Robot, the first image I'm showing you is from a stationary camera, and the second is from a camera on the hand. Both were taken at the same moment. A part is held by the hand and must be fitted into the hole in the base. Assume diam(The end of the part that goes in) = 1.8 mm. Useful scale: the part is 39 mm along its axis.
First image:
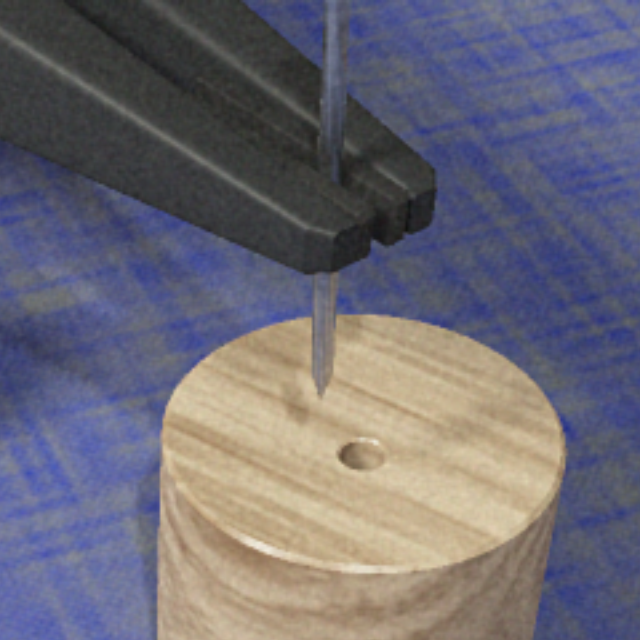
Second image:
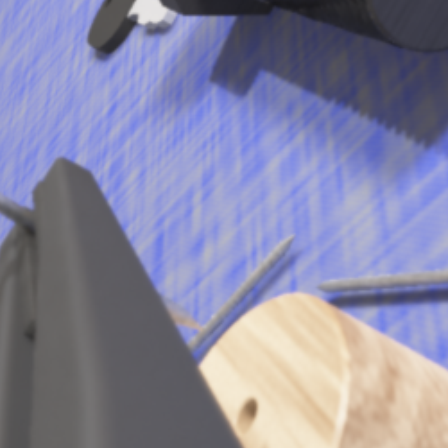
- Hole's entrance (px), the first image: (362, 453)
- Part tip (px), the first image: (320, 397)
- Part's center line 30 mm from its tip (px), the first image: (334, 81)
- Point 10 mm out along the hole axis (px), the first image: (372, 361)
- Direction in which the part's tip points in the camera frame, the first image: [0.08, 0.65, 0.75]
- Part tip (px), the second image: (202, 329)
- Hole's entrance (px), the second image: (245, 416)
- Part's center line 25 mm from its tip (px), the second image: (8, 208)
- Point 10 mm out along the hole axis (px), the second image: (167, 374)
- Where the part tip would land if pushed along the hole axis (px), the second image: (277, 370)
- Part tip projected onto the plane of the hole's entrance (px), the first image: (313, 487)

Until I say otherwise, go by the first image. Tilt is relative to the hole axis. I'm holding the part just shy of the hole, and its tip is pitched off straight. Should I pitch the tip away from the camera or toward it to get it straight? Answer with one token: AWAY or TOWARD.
TOWARD

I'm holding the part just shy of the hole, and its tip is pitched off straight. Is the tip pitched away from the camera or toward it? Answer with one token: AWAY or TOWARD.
AWAY

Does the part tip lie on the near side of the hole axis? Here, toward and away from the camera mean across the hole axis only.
Yes

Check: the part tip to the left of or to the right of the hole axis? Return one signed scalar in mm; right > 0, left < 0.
-3.9

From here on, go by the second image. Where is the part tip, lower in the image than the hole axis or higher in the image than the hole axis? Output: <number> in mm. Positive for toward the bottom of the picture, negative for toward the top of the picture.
-5.9
